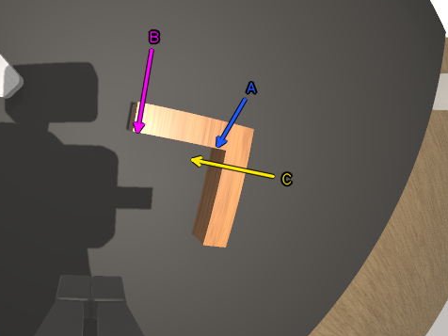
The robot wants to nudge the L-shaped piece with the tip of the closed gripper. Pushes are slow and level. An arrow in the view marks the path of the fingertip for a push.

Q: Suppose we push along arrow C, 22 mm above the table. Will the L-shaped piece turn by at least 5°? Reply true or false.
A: false

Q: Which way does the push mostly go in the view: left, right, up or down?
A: left
